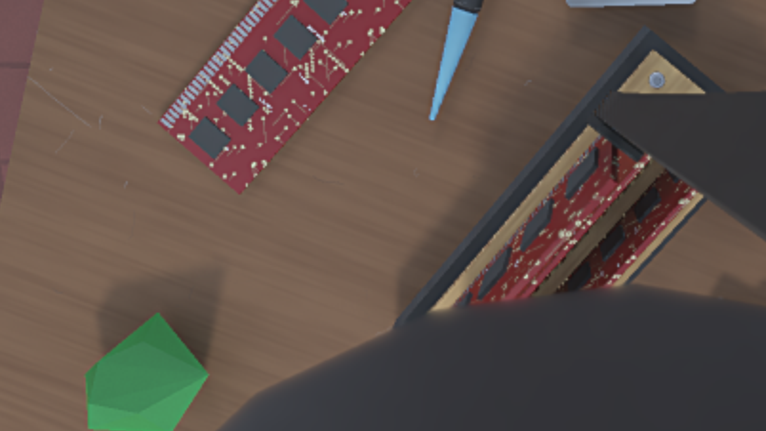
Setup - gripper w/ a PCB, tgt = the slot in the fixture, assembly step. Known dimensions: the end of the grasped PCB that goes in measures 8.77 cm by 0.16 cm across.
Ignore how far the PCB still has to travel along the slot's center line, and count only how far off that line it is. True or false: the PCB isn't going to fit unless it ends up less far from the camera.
False

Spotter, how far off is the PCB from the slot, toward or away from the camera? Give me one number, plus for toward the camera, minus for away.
+10 mm

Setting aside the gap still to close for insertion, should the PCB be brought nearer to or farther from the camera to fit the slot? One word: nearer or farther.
farther

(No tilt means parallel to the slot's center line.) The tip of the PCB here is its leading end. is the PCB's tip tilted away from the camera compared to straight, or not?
no

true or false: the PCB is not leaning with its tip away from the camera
true

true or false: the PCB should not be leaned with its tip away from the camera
false

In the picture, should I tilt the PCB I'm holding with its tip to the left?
Yes

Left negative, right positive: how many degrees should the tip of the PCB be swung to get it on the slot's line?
-4°

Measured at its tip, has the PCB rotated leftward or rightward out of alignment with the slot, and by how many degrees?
Rightward, 4°

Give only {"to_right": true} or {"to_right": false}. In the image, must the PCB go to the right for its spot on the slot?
{"to_right": true}
